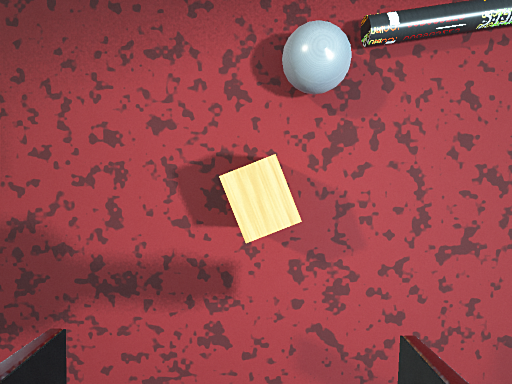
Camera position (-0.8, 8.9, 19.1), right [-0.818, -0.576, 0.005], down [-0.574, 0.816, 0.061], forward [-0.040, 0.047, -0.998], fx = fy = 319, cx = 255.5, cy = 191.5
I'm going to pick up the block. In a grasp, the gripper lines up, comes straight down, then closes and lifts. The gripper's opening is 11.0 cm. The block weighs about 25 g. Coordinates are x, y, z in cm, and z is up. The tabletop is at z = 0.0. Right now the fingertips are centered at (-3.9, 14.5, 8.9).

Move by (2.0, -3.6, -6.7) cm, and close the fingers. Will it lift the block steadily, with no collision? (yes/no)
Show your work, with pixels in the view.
Open fingertips: (145, 211) and (352, 216)
Their height above the table: 2.2 cm
Way in: clear.
The fingers overlap it by 2.1 cm from their tips.
Width at the pads: 3.2 cm
Once gripped, the pads press on it about 5° from head-on.
Weight: about 25 g
Center of mass: (259, 195), 1.0 cm horizontally from the middle of where it's gripped
The pads can hold that.
Answer: yes
